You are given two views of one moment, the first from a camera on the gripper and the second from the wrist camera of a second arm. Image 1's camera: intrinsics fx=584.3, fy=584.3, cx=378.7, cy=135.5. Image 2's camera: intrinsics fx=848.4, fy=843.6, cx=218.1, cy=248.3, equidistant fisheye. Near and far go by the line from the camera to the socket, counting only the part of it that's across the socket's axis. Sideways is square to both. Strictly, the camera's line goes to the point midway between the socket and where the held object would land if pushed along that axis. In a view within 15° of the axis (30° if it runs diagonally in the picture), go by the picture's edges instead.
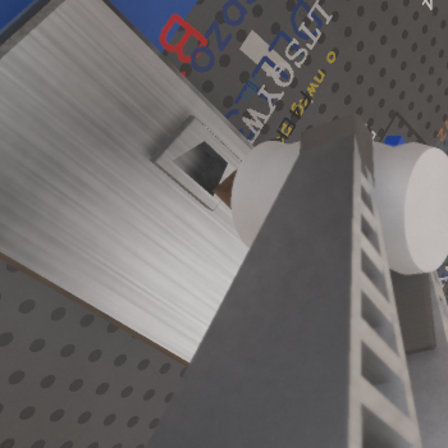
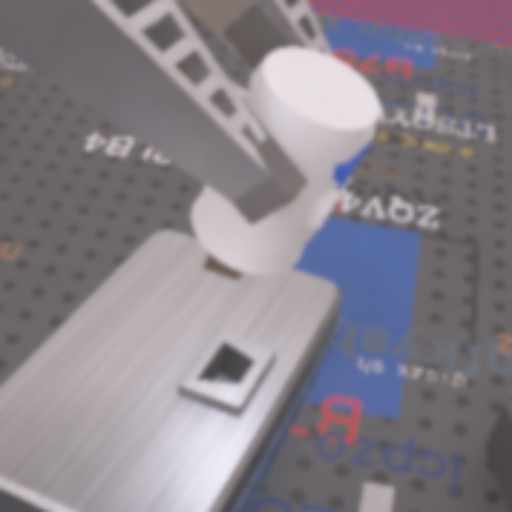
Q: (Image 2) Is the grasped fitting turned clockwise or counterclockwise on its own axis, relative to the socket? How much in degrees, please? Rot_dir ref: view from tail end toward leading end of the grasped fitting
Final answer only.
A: clockwise, 1°
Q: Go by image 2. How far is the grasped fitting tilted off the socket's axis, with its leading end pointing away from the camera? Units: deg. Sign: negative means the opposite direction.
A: 12
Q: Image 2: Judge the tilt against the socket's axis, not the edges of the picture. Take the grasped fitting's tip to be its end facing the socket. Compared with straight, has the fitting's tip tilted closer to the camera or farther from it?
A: Farther from the camera.
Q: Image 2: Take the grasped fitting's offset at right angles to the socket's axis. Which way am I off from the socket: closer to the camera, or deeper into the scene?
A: Deeper into the scene.
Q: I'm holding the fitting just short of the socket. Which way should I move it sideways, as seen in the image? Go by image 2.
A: Right.
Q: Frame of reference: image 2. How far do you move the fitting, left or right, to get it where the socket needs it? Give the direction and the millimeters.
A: 2.9 mm right
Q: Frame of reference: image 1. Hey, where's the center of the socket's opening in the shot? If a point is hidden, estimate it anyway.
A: (205, 165)
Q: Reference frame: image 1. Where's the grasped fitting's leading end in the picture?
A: (236, 194)
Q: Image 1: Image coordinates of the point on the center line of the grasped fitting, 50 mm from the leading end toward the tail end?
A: (399, 206)
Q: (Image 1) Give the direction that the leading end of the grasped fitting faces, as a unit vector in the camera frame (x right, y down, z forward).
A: [-0.86, 0.00, 0.52]
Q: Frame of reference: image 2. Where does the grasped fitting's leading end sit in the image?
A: (231, 260)
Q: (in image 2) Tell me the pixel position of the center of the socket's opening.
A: (228, 366)
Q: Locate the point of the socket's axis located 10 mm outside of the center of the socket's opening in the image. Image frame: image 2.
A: (232, 338)
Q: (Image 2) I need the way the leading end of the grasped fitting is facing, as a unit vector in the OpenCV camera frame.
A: [-0.32, 0.64, 0.70]
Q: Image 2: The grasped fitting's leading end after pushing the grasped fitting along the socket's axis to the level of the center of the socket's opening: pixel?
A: (219, 353)
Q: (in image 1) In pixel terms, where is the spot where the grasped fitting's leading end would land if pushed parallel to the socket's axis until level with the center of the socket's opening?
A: (187, 169)
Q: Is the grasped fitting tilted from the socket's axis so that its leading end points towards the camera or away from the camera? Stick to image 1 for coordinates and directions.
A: towards
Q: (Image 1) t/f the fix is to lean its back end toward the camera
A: true
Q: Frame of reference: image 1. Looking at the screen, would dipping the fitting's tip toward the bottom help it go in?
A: No
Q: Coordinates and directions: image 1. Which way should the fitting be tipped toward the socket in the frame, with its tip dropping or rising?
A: rising
